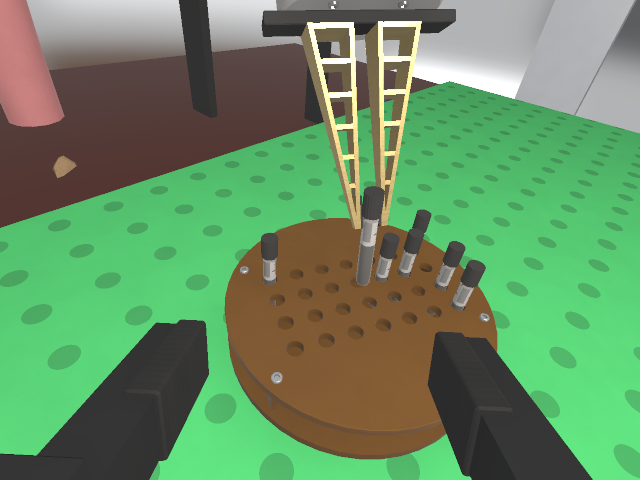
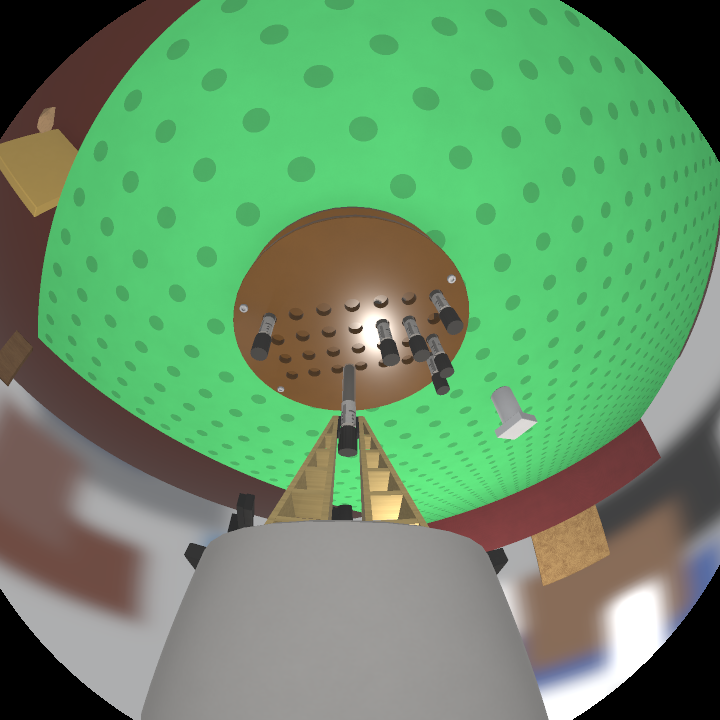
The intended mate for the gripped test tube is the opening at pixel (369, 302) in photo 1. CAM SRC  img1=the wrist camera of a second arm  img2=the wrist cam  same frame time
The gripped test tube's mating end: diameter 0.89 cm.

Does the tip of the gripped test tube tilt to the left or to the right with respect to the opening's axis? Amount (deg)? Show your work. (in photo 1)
Tip at [362, 281]
50 mm back along its center line: [370, 218]
If it were straight, that would be at [376, 218]
The difference has a component of 5.8 px to the left
At about 1.8 px/mm, that's 5.8 / 1.8 = 3.2 mm
Its tail end leans asin(3.2 / 50) = 4° that way, so its tip points to the right
=> right, 4°
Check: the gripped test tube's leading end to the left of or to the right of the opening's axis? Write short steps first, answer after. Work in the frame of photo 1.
Tip at [362, 281], opening at [369, 302]
Gap along the axis ≈ 20.9 mm
Pushed straight in, it lands at [357, 303]
Its miss has a component of 11.2 px to the left
Scale that way ≈ 1.48 px/mm
Offset = 11.2 / 1.48 = 7.6 mm
=> left
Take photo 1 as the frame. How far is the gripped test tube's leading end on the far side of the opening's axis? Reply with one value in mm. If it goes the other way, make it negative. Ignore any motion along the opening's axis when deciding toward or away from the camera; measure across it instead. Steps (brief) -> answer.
Photo 1: tip at [362, 281], opening at [369, 302]
Photo 2: tip at [349, 367], opening at [358, 348]
Let g be the gap along the axis, d the offset away from photo 1's camera, and s the offset to the right in photo 1
s ≈ -7.6 mm
In photo 1 it looks 11.7 mm out along the axis: 0.69 g + 0.73 d + 0.02 s = 11.7
In photo 2 it looks 12.6 mm out along the axis: 0.66 g - 0.61 d + 0.44 s = 12.6
Solving: g = 20.9 mm, d = -3.5 mm
=> -3.5
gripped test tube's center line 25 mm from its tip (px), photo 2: [348, 394]
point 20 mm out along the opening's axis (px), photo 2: [360, 366]
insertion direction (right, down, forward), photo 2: [-0.07, -0.70, 0.71]
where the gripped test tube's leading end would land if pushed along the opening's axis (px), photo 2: [347, 348]
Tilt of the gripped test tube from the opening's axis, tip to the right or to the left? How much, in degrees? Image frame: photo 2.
right, 4°
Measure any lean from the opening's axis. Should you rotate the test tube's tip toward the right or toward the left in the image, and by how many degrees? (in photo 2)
Toward the left, 4°
